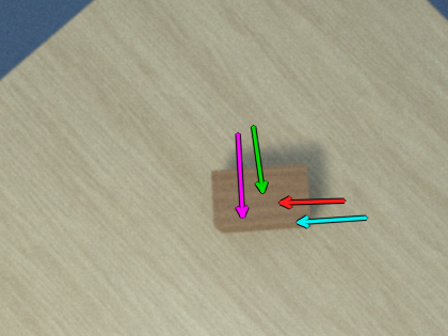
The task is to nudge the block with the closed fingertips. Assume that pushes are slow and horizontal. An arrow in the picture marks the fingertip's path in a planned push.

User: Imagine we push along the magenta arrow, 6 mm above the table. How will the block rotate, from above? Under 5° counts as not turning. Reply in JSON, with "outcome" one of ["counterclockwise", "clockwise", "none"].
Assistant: {"outcome": "counterclockwise"}

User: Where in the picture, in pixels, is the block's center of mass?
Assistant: [262, 200]

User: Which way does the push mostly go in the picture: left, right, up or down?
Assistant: down

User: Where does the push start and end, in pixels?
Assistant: From [238, 134] to [242, 216]
